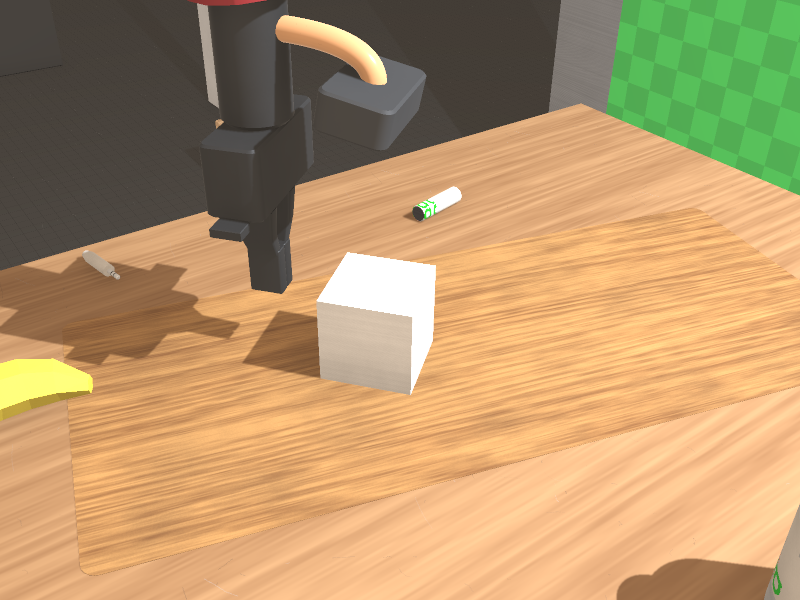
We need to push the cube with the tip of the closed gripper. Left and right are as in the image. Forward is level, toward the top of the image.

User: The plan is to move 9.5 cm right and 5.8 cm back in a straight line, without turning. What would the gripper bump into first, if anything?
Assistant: The cube
